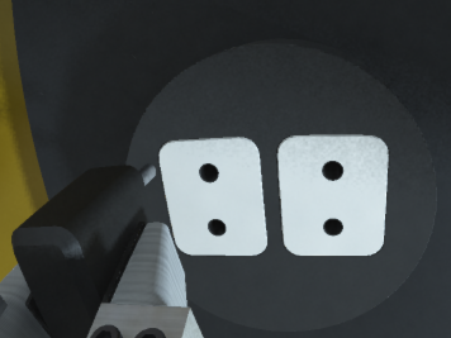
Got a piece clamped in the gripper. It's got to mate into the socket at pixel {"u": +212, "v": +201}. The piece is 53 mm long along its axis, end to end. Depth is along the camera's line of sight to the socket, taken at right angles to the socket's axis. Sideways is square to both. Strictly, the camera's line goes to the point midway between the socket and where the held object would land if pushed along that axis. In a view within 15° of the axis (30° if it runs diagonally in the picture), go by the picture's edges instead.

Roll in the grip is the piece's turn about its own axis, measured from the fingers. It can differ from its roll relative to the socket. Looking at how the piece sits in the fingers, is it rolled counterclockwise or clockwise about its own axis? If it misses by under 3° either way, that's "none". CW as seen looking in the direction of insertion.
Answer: none

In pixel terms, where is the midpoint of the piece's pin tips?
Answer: (156, 200)

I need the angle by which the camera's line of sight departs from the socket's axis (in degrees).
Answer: 30°

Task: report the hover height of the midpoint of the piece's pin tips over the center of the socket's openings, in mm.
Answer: 11 mm

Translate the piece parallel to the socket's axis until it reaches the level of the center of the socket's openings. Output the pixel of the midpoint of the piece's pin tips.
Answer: (169, 185)

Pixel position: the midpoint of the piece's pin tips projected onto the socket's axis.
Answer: (202, 217)
